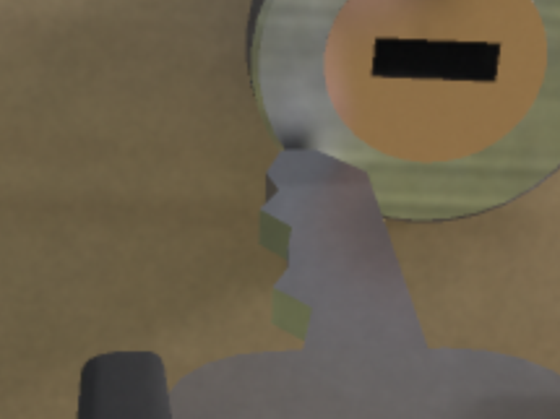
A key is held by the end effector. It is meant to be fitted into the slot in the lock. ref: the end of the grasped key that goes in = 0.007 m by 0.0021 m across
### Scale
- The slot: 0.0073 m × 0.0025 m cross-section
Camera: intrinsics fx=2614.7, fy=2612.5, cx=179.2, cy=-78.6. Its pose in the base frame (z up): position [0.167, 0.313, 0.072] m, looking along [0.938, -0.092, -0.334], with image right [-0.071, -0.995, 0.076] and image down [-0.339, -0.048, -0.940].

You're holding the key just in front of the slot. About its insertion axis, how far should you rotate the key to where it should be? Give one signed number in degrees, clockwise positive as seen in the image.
+3°
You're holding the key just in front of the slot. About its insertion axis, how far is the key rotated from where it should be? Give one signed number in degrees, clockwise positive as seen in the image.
-3°
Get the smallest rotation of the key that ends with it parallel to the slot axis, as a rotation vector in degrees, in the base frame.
[0, 0, -1]
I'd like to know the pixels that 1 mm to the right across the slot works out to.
17.4
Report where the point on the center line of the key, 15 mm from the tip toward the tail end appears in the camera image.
[333, 288]
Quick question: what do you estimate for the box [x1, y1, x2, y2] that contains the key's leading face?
[279, 149, 317, 183]
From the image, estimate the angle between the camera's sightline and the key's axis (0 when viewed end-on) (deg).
26
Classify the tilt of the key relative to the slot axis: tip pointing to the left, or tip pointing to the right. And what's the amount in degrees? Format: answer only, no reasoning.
1° left
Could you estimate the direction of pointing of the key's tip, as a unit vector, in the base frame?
[1.00, 0.01, 0.00]
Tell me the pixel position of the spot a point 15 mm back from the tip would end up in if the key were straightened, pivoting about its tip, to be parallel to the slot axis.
[330, 288]
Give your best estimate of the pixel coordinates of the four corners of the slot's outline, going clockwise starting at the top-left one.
[375, 37], [500, 42], [495, 81], [370, 76]
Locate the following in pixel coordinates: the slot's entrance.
[435, 59]
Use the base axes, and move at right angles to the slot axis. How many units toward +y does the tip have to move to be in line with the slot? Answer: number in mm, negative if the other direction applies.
-7.5
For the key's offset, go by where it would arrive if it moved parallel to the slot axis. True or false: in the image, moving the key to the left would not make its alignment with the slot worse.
False
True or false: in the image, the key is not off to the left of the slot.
False
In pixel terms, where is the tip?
[298, 166]
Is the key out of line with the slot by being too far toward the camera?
No
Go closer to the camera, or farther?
Closer.
